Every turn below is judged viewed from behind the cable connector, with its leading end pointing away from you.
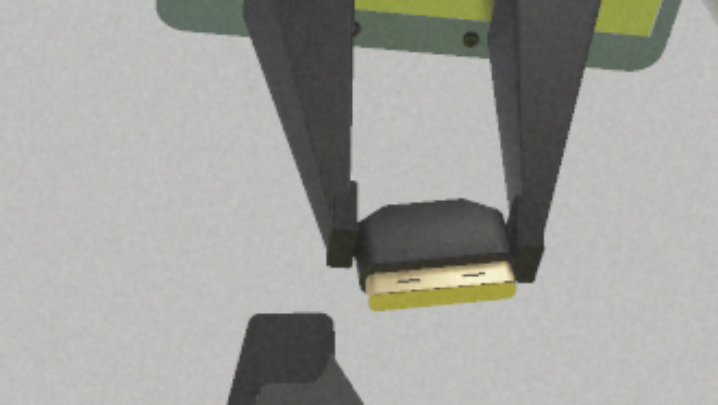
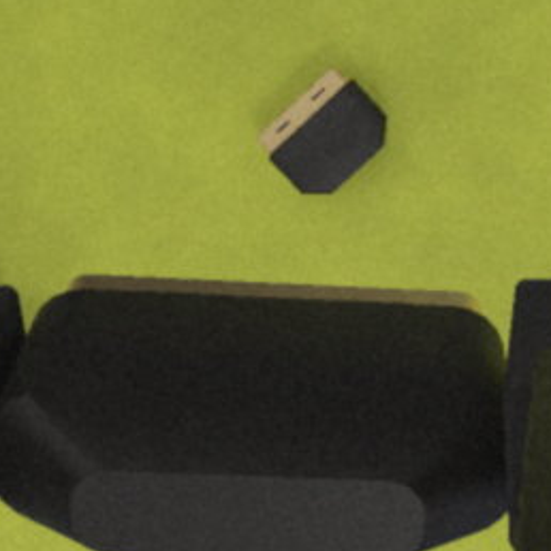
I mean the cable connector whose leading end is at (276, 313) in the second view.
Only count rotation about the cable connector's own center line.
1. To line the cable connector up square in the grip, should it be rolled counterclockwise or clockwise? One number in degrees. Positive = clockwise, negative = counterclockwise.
-7
